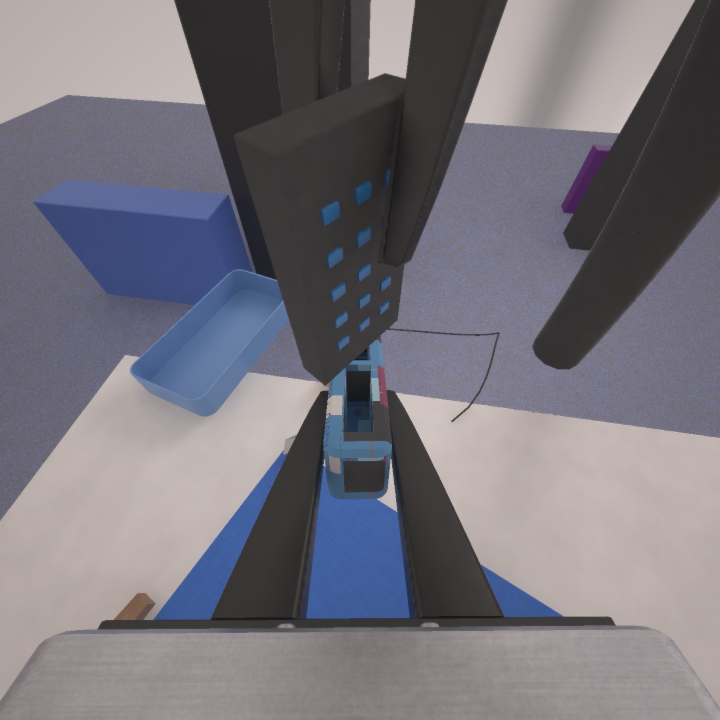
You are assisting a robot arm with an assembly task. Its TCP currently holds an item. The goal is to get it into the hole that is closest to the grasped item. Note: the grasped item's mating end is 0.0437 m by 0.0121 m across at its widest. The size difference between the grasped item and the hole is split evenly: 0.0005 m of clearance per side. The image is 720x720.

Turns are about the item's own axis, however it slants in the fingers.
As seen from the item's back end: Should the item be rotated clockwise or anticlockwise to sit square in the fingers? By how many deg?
anticlockwise, 11 degrees
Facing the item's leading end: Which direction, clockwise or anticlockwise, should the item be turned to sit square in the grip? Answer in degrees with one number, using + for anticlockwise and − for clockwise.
-11
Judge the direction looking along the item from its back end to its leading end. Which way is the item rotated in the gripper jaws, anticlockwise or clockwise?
clockwise
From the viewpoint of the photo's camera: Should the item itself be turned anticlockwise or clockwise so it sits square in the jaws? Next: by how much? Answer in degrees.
anticlockwise, 11 degrees
